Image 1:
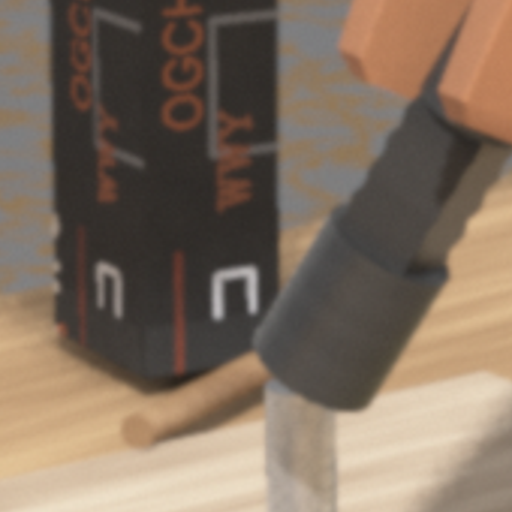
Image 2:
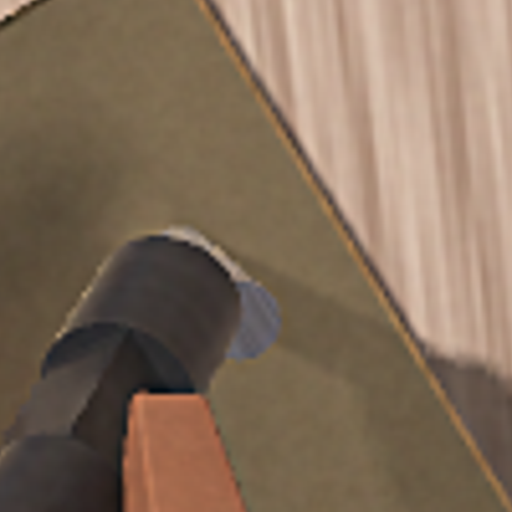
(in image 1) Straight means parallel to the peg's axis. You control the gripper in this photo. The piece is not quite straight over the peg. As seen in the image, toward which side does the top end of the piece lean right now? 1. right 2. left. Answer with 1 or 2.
1

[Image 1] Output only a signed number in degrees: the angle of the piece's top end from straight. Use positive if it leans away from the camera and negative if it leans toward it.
-11

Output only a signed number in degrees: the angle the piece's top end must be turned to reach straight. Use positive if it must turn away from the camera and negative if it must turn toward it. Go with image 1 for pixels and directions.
11

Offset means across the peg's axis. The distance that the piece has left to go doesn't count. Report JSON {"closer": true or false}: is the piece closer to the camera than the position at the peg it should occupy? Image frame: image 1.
{"closer": true}

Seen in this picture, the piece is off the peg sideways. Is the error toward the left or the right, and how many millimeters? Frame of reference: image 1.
Toward the right, 1 mm

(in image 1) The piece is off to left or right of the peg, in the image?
Right

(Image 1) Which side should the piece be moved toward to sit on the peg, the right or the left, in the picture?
left
